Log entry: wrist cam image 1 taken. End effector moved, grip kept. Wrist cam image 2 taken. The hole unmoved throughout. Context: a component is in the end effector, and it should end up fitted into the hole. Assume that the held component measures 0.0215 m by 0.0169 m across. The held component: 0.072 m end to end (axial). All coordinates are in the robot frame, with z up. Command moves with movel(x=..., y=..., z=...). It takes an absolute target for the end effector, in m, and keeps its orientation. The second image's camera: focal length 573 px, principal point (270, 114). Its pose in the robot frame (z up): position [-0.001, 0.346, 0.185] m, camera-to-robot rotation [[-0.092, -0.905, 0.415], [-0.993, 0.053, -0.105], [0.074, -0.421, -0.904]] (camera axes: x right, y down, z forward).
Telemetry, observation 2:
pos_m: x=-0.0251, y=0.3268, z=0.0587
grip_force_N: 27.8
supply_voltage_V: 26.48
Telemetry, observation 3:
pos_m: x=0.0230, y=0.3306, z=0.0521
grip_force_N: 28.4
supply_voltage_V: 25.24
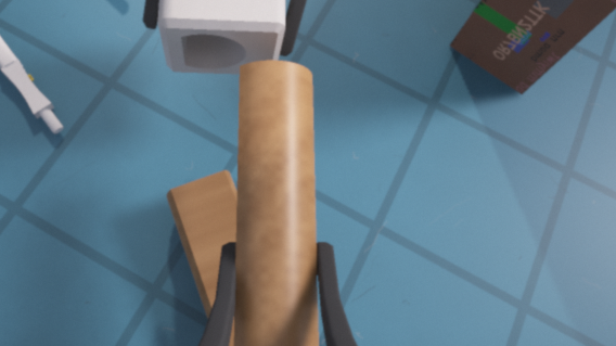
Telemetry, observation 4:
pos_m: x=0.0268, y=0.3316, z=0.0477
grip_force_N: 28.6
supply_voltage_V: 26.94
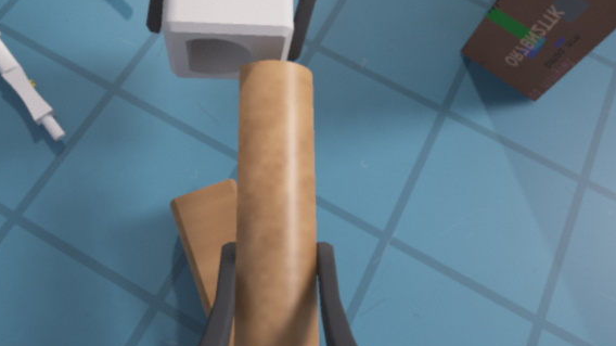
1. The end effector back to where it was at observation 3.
movel(x=0.0230, y=0.3306, z=0.0521)

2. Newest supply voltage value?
26.94 V

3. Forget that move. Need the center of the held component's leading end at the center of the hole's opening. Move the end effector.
movel(x=0.0342, y=0.3469, z=0.0466)
